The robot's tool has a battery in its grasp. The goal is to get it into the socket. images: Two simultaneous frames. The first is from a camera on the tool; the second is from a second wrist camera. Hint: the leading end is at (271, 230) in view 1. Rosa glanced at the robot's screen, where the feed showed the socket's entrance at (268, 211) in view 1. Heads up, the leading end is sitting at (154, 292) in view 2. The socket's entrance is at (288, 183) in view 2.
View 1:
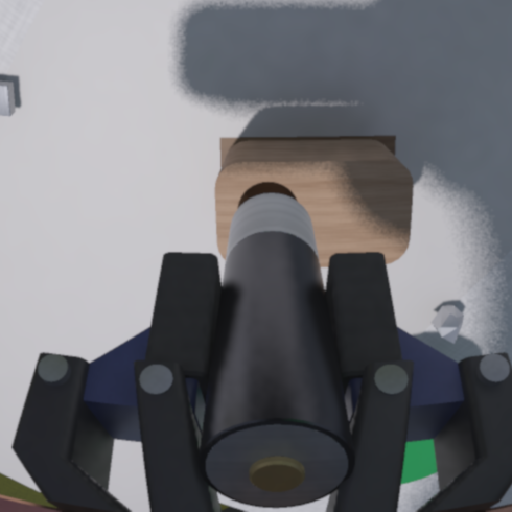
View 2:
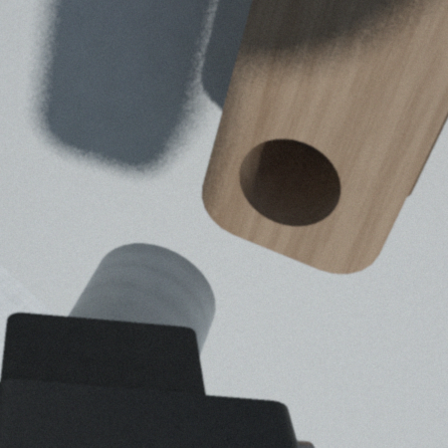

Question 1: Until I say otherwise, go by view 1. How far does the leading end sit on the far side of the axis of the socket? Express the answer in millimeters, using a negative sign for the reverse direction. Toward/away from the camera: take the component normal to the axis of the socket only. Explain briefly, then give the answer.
View 1: leading end at (271, 230), socket at (268, 211)
View 2: leading end at (154, 292), socket at (288, 183)
Let g be the gap along the axis, d the offset away from view 1's camera, and s the offset to the right in view 1
s ≈ 0.9 mm
In view 1 it looks 4.3 mm out along the axis: 0.33 g + 0.94 d - 0.01 s = 4.3
In view 2 it looks 22.7 mm out along the axis: 0.55 g - 0.06 d - 0.83 s = 22.7
Solving: g = 41.5 mm, d = -10.0 mm
So: -10.0

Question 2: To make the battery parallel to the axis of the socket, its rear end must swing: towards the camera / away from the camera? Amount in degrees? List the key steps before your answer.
If it were straight, the battery would be seen about 21° from end-on
It's seen about 26° from end-on
Its rear end leans 26 - 21 = 5° away from the camera, so its leading end points towards the camera
So: towards, 5 deg

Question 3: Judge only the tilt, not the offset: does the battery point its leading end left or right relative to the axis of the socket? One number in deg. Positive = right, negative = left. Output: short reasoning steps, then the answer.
Leading end at (271, 230)
50 mm back along its center line: (275, 387)
If it were straight, that would be at (270, 363)
The difference has a component of 5.5 px right
At about 7.39 px/mm, that's 5.5 / 7.39 = 0.7 mm
Its rear end leans asin(0.7 / 50) = 1° that way, so its leading end points left
So: -1
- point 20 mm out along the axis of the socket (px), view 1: (267, 235)
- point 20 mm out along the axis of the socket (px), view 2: (258, 243)
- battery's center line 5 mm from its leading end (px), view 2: (144, 315)
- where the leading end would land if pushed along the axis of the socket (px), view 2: (239, 159)
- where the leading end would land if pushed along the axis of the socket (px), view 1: (272, 179)
